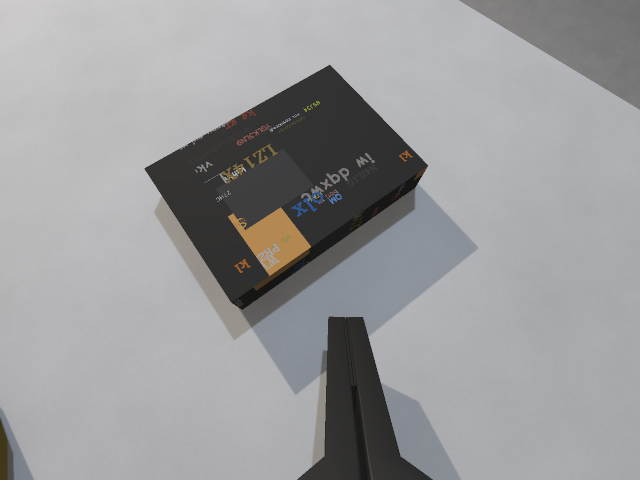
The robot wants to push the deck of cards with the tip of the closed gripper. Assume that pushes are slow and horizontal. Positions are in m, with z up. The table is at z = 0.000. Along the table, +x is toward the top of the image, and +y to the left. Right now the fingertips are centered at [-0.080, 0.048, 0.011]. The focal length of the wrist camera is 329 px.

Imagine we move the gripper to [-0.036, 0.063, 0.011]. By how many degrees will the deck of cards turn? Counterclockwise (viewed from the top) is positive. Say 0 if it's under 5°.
0

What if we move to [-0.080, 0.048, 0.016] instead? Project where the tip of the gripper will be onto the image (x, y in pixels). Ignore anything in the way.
[346, 336]

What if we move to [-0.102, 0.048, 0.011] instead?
[346, 408]
